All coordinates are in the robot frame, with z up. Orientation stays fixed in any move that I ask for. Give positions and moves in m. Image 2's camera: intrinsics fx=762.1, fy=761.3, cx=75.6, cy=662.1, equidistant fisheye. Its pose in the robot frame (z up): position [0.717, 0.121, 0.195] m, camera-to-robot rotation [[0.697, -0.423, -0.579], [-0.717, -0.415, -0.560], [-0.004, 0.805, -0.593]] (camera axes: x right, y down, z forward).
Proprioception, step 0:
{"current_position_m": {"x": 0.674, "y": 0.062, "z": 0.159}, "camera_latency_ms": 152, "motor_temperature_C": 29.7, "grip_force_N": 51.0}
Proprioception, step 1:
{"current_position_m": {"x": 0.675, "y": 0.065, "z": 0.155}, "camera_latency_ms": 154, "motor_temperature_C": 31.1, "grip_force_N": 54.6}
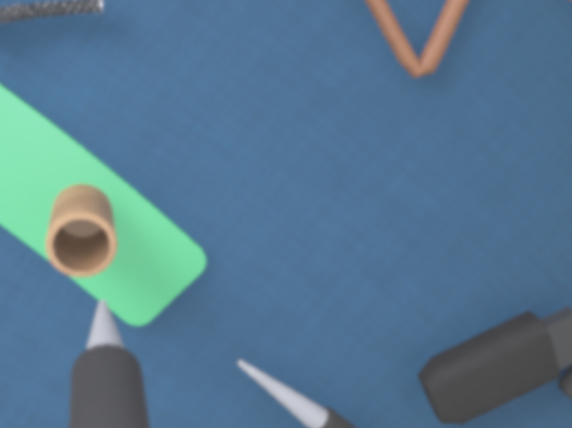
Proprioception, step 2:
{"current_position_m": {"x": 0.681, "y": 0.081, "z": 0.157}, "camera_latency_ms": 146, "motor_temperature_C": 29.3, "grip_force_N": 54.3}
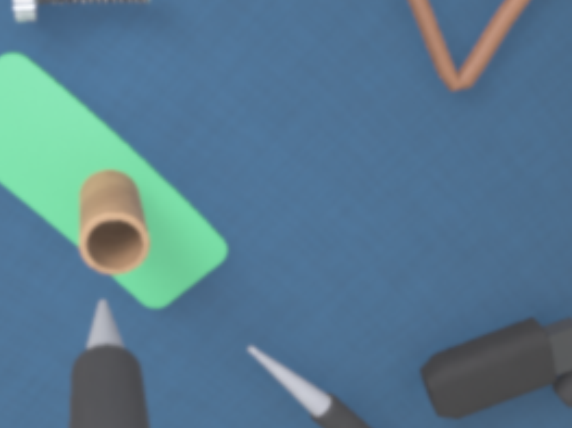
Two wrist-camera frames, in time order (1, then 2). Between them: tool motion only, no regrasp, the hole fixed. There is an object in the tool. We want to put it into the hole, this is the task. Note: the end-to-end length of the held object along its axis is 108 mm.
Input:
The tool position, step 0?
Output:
{"x": 0.674, "y": 0.062, "z": 0.159}

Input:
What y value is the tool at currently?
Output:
0.081
